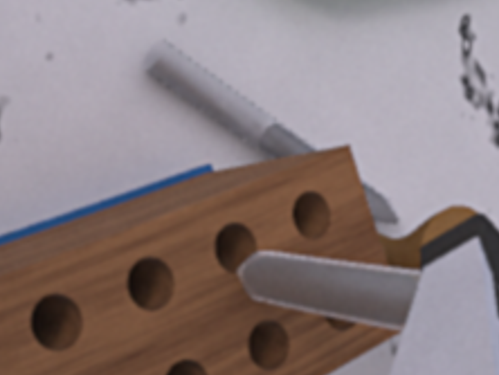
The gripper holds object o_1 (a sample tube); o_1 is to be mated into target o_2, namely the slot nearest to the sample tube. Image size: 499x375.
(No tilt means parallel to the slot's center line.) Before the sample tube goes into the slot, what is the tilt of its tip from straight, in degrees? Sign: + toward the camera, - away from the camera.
-7.7°
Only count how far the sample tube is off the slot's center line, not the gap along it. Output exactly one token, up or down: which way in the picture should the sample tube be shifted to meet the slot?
up
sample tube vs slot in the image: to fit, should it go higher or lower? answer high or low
high
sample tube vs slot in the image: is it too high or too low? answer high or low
low
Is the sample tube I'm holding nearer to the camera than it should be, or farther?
It's farther than it should be.
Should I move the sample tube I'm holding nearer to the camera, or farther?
I should move it nearer.
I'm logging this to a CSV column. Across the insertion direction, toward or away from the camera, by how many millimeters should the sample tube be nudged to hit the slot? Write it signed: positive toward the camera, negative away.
0.8
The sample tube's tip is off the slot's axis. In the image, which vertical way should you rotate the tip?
Down
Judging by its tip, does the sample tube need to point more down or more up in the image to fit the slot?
down
